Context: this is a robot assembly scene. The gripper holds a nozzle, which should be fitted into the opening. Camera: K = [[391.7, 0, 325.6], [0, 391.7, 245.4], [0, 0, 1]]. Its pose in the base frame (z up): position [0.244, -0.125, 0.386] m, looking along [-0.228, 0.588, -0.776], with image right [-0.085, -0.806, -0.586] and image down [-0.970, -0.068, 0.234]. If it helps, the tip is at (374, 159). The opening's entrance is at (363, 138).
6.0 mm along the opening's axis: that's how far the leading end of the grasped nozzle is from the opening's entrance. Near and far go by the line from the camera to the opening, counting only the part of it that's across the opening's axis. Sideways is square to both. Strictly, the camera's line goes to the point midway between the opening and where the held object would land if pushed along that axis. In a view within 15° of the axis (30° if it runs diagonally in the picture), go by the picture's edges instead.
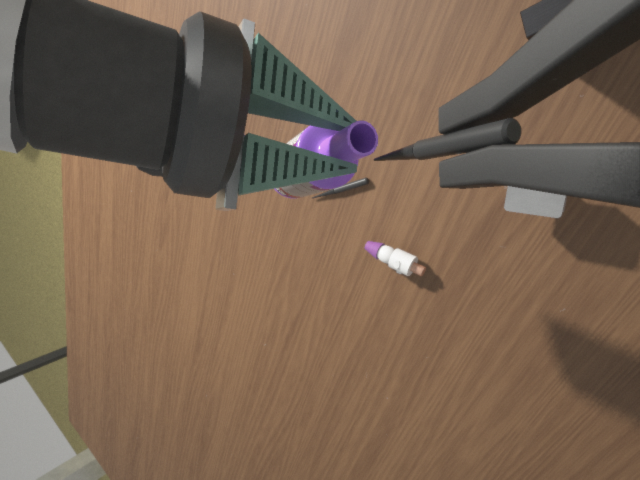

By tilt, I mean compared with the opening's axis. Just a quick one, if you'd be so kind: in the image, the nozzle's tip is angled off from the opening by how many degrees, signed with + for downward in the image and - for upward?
-3.8°
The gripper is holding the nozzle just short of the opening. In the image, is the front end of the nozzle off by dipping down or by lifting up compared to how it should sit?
up
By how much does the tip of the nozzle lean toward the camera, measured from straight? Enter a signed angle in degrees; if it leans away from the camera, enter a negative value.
-2.1°
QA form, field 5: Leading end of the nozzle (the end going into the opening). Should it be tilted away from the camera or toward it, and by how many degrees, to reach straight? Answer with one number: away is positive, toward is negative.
-2.1°
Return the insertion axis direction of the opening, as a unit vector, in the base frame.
[-0.15, 0.85, -0.51]
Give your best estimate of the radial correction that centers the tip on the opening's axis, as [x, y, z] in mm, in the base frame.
[11.7, 2.3, 0.4]
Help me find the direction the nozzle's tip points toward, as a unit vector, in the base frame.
[-0.08, 0.85, -0.53]
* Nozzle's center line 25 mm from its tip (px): (402, 154)
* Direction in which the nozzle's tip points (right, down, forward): [-0.37, -0.10, 0.92]
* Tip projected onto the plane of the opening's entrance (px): (368, 161)
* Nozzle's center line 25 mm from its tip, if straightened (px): (403, 149)
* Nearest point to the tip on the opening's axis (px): (368, 135)
